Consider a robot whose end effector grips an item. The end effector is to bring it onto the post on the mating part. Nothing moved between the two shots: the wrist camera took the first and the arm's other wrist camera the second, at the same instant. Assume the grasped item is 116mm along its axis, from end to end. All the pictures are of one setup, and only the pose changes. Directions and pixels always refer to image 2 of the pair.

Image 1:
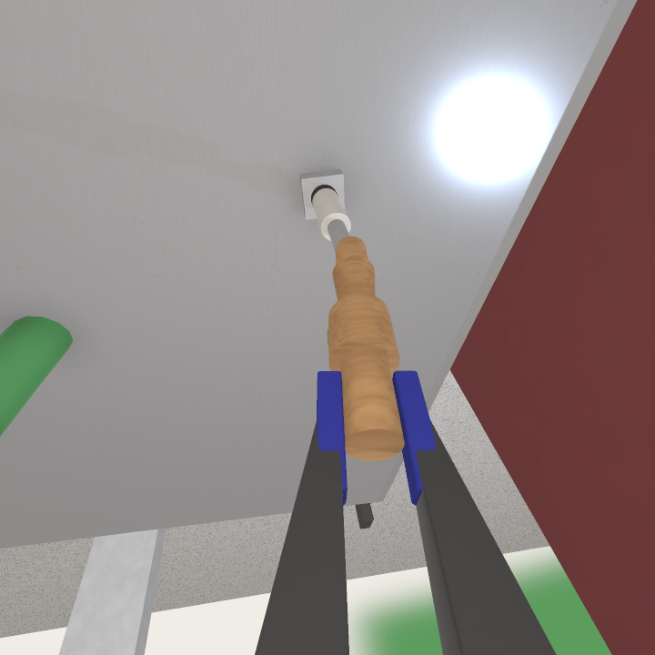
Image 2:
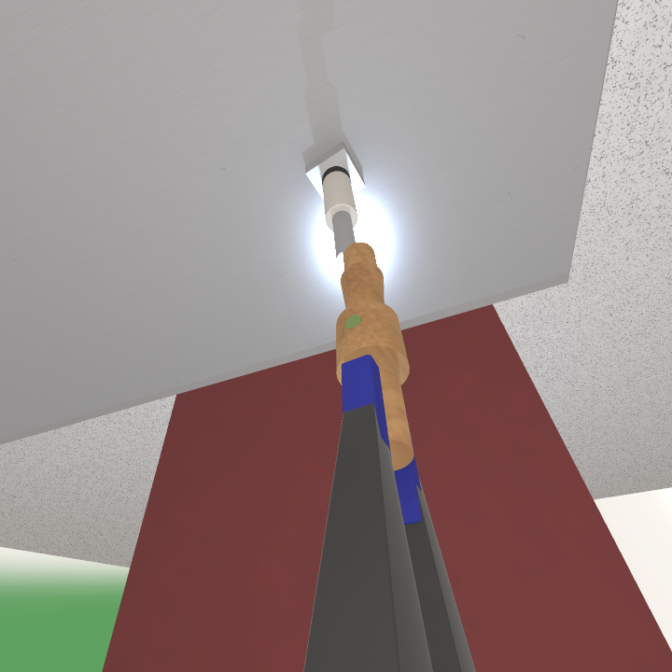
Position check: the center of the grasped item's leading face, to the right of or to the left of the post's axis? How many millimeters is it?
right, 6 mm
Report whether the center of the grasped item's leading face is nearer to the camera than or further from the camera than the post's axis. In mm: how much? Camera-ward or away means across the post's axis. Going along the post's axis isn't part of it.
nearer, 2 mm

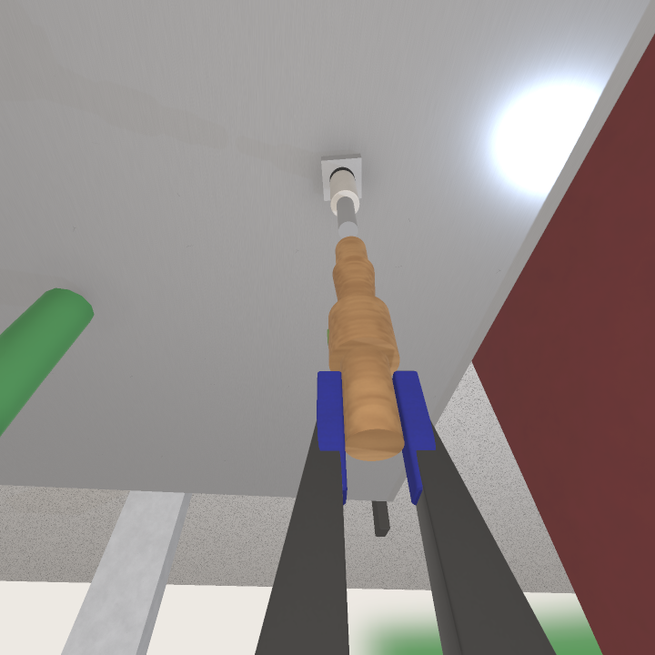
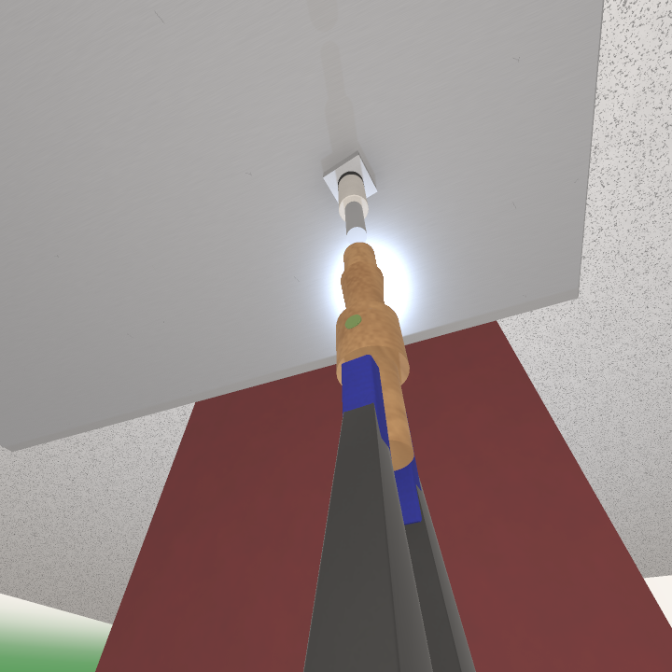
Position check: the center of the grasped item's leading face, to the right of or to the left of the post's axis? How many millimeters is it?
0 mm
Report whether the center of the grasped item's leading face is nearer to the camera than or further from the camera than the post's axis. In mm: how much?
0 mm

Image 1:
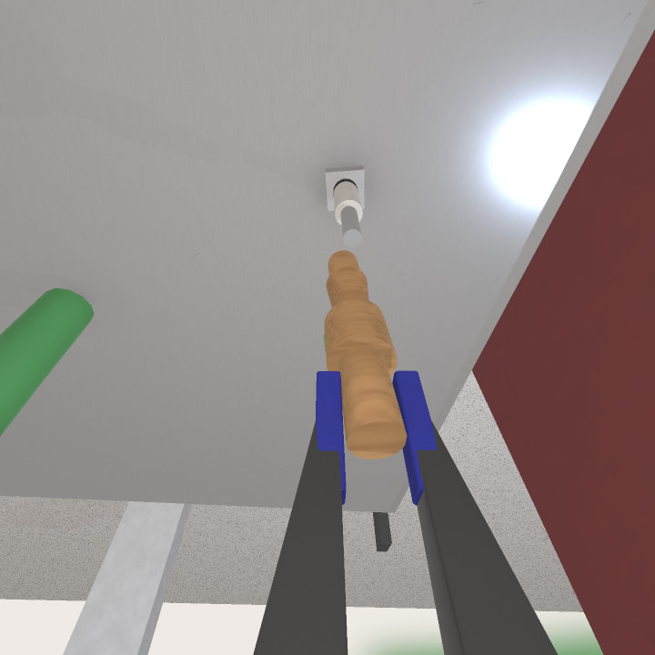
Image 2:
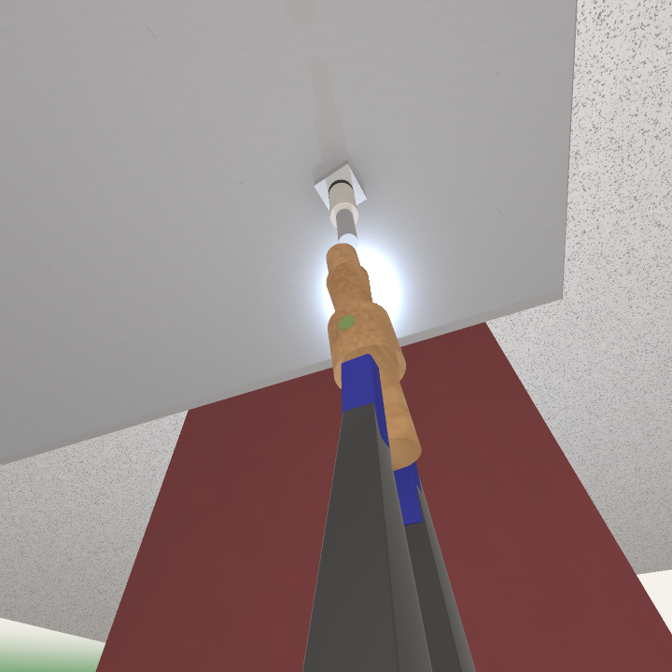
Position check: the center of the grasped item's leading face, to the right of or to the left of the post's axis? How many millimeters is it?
left, 5 mm
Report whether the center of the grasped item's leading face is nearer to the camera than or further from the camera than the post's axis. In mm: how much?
nearer, 6 mm
